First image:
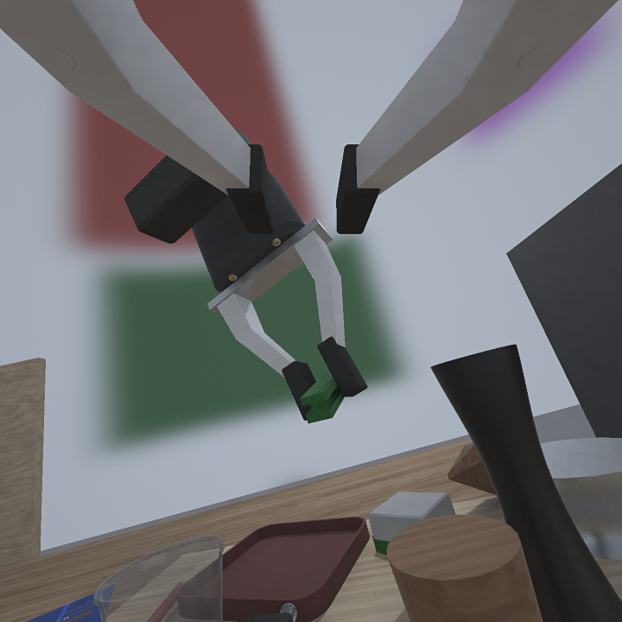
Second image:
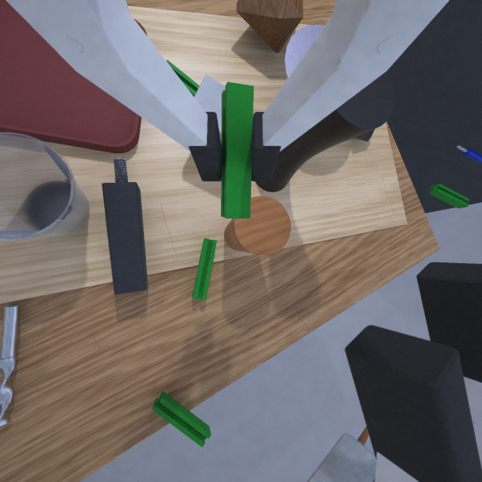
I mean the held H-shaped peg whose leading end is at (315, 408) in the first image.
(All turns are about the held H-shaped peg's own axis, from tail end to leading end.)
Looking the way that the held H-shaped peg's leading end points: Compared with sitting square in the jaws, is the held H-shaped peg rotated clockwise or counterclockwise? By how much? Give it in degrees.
16° counterclockwise
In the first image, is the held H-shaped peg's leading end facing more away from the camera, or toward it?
toward
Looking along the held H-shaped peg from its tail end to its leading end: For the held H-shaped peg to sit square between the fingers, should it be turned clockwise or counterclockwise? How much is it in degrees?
16° clockwise
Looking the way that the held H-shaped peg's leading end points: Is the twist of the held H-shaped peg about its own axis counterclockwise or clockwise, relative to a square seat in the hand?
counterclockwise
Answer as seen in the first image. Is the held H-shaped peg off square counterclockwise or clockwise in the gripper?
clockwise
